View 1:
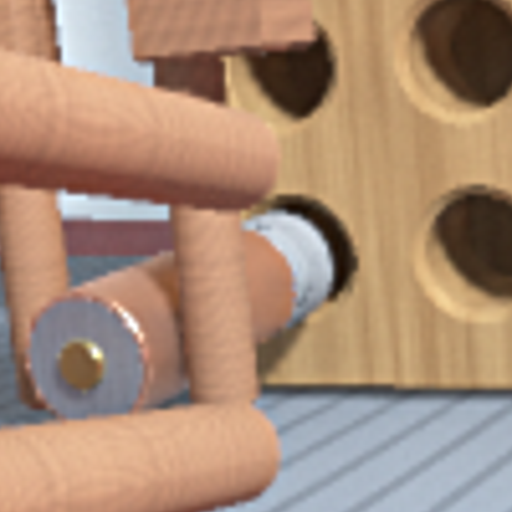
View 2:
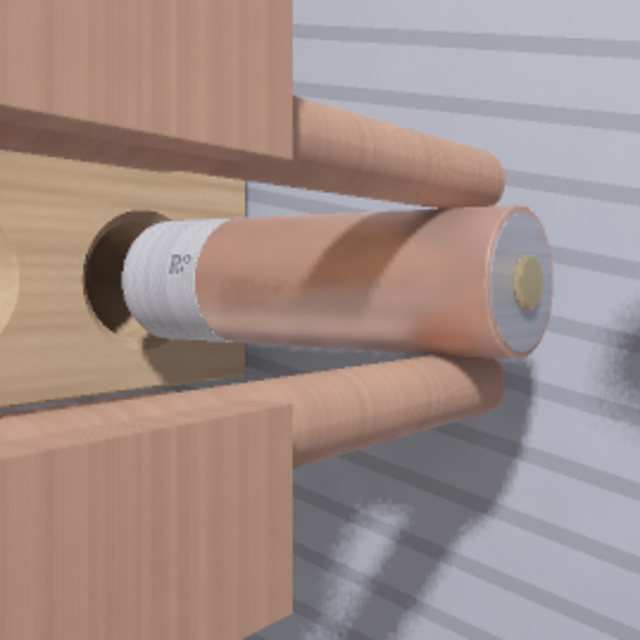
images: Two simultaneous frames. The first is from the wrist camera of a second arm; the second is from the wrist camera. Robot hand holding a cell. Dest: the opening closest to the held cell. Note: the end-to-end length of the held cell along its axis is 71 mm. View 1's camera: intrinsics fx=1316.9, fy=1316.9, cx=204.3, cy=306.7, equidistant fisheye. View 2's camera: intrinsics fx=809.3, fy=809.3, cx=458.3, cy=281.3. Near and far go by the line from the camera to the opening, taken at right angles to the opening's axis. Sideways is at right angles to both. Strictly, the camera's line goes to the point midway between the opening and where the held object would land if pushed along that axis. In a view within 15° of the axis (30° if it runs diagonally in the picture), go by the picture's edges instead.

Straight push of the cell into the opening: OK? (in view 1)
Yes. It's lined up and straight, so push it straight in.

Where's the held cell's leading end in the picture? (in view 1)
[281, 267]

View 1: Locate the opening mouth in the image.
[294, 259]

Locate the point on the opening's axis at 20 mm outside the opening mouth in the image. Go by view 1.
[251, 281]

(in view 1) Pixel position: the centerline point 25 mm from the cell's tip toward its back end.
[222, 295]

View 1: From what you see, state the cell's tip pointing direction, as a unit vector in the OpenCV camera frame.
[0.45, -0.22, 0.87]

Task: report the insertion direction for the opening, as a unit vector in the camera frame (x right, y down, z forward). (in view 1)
[0.44, -0.22, 0.87]

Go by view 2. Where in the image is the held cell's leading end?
[171, 279]

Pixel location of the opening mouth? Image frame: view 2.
[145, 280]

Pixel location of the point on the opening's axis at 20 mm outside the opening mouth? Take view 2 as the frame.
[223, 279]

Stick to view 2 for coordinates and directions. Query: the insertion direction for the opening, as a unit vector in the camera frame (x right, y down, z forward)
[-0.86, 0.00, 0.51]

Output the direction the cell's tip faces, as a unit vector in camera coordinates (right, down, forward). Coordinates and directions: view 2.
[-0.86, -0.01, 0.51]

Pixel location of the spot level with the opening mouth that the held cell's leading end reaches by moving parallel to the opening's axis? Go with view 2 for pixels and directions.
[146, 279]

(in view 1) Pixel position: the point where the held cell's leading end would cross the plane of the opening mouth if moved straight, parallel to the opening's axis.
[294, 260]
